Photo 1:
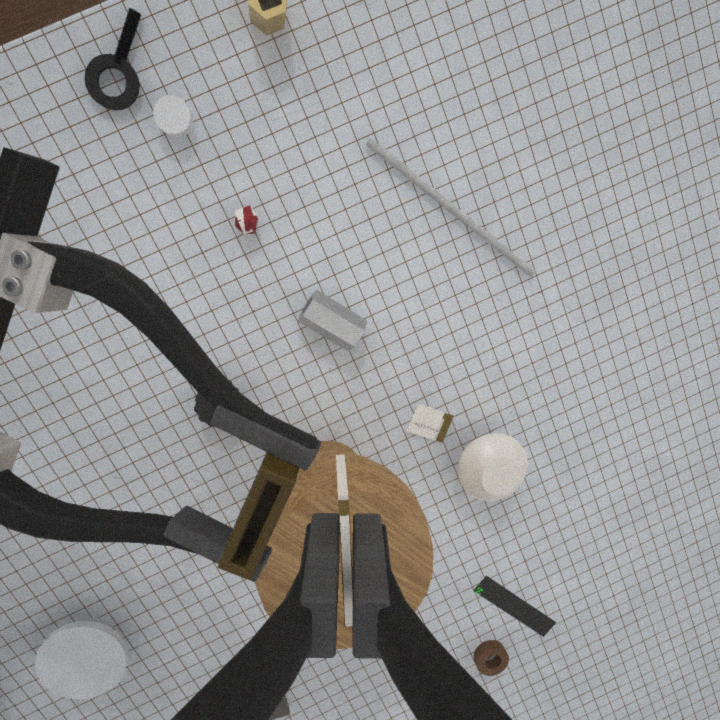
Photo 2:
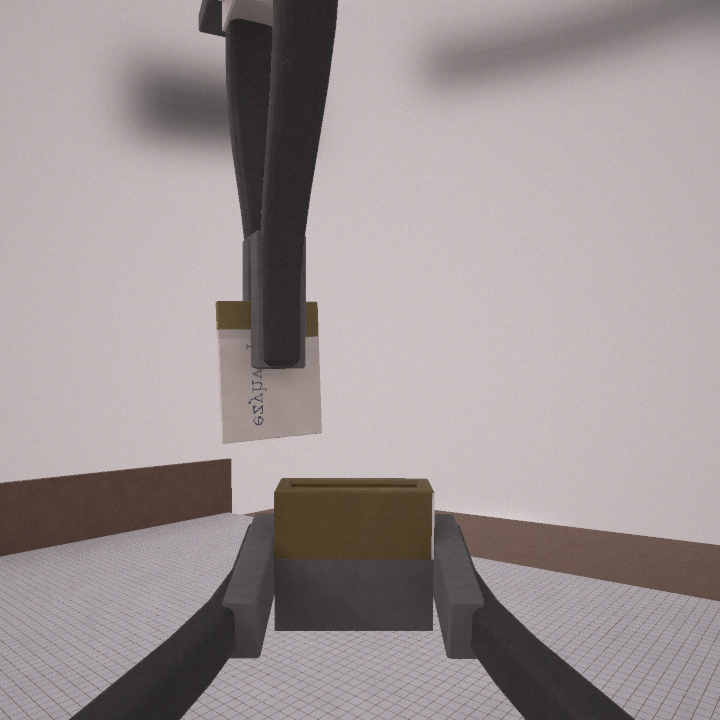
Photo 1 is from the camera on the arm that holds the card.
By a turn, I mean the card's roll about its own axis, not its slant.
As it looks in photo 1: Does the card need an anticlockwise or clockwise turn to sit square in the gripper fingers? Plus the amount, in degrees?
Clockwise, 3°

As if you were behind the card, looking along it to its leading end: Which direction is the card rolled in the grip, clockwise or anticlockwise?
Anticlockwise

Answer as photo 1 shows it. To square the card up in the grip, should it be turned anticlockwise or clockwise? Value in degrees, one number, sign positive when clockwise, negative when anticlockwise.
3
